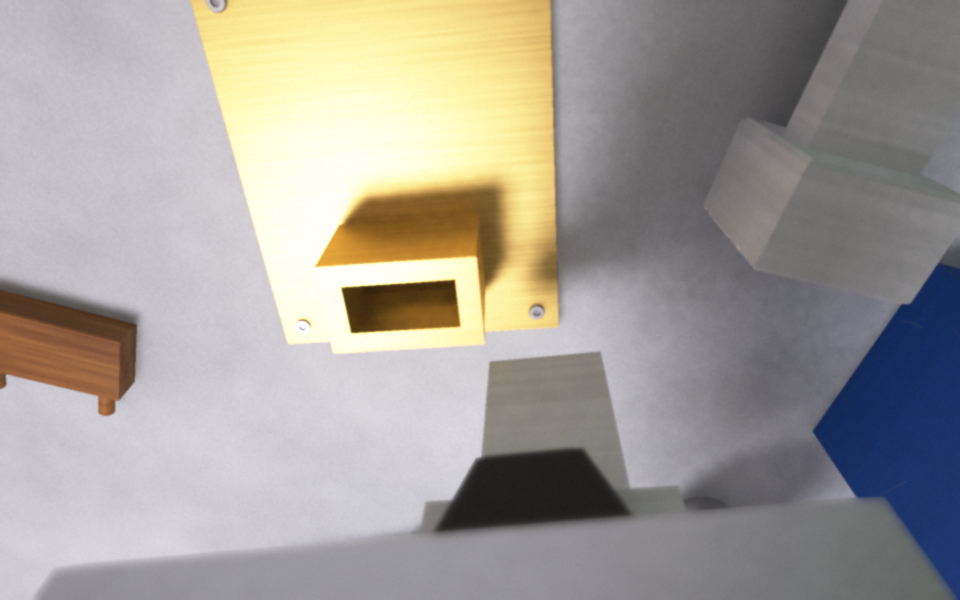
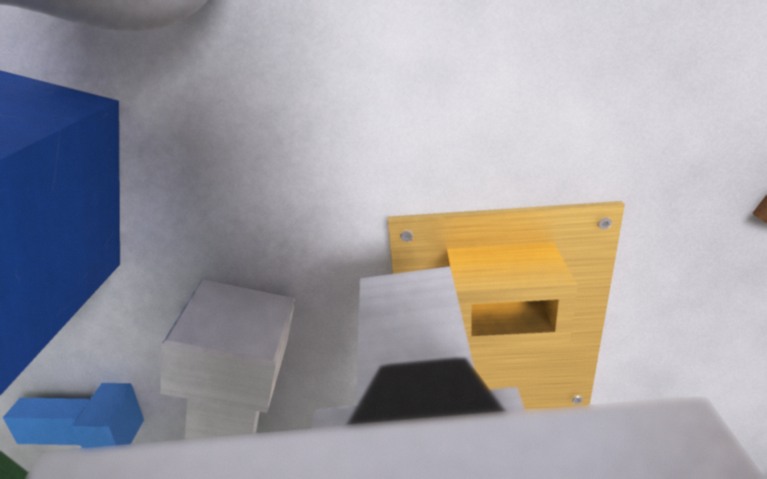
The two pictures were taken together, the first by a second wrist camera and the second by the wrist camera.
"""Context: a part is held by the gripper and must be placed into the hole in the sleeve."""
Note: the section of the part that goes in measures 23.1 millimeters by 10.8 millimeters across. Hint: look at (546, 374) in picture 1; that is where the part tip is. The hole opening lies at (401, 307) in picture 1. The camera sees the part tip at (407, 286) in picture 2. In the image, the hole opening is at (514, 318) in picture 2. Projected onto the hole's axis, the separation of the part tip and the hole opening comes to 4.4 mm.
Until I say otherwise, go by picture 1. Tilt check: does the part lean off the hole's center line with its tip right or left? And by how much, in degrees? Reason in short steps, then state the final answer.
Tip at (546, 374)
20 mm back along its center line: (550, 436)
If it were straight, that would be at (554, 439)
The difference has a component of 4.6 px left
At about 5.42 px/mm, that's 4.6 / 5.42 = 0.8 mm
Its back end leans asin(0.8 / 20) = 2° that way, so its tip points right
=> Right, 2°
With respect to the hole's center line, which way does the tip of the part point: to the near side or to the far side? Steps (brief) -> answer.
Tip at (546, 374)
20 mm back along its center line: (550, 436)
If it were straight, that would be at (554, 439)
The difference has a component of 2.9 px to the near side
At about 4.15 px/mm, that's 2.9 / 4.15 = 0.7 mm
Its back end leans asin(0.7 / 20) = 2° that way, so its tip points to the far side
=> Far side
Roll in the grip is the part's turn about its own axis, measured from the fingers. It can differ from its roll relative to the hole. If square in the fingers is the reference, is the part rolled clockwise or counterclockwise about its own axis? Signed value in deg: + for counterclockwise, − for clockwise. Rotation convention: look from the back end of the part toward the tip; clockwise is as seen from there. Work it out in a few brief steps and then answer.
Across its tip, its midline runs from (498, 378) to (595, 370)
Square in the fingers, that would run from (498, 378) to (595, 370)
So it's rolled about 0°
=> 0
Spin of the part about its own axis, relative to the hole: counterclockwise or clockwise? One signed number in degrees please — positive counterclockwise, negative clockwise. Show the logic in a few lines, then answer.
Across its tip, its midline runs from (498, 378) to (595, 370)
Matched to the hole, that would run from (498, 376) to (595, 373)
So it's rolled about 4° counterclockwise
=> +4
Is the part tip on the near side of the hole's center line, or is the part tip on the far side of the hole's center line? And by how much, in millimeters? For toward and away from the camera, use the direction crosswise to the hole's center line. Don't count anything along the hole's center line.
Far side, 12.2 mm
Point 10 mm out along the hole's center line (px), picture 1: (394, 333)
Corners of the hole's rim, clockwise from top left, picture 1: (339, 286), (455, 278), (461, 327), (350, 334)
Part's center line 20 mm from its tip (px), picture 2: (412, 339)
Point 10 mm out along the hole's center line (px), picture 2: (522, 342)
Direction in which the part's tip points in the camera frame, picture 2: [-0.02, -0.52, 0.85]
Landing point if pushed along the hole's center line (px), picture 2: (406, 277)
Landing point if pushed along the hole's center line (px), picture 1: (545, 362)
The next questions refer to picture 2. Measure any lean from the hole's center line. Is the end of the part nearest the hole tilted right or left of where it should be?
left
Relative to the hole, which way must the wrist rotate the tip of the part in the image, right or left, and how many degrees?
Right, 2 degrees
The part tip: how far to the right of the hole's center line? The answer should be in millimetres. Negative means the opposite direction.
-26.7
